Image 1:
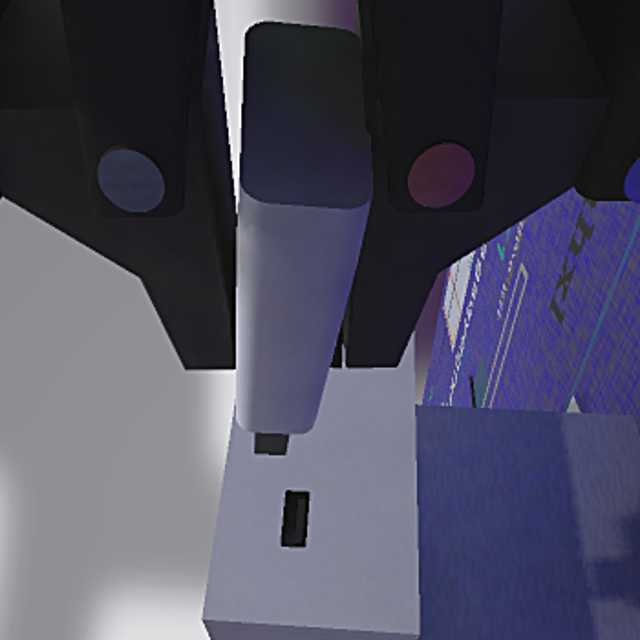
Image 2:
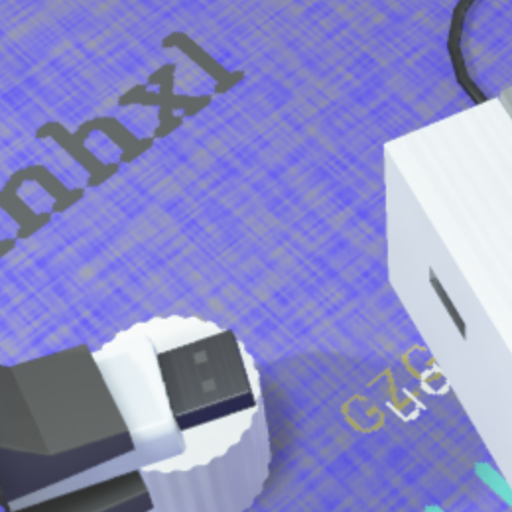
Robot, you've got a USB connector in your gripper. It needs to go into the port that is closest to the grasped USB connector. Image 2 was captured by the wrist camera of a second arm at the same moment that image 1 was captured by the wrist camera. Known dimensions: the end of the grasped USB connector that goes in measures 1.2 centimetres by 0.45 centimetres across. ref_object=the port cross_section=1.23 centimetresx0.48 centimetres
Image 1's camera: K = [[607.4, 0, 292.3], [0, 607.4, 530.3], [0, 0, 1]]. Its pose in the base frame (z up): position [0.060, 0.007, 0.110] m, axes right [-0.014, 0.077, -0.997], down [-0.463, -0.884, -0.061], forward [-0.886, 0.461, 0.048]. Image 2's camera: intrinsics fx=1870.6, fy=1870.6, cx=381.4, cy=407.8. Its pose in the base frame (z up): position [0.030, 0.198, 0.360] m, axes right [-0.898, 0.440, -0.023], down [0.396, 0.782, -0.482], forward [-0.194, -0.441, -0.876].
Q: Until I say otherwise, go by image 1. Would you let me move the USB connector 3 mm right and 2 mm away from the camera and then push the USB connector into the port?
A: Not yet. Swing the USB connector's back end 6° left and 10° away from the camera, pivoting on its tip. Turn it 5° clockwise, as seen from its back end. Then make that move, and push it straight in.
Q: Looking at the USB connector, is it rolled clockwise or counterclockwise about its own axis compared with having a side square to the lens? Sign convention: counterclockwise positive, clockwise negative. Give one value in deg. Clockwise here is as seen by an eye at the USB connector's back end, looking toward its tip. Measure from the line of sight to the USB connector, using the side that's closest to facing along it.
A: 5
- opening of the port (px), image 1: (295,518)
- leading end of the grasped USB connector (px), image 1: (270,416)
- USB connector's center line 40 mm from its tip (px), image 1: (299,171)
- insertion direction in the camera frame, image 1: [0.01, 0.46, 0.89]
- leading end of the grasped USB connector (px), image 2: (244,367)
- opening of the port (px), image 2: (447,302)
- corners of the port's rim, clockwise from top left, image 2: (429,264), (466,325), (465,341), (429,281)
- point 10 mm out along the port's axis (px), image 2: (388,327)
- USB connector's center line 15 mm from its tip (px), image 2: (149,399)
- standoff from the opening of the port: 33 mm
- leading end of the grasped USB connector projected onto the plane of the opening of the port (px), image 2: (441,282)
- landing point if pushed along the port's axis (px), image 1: (278,526)
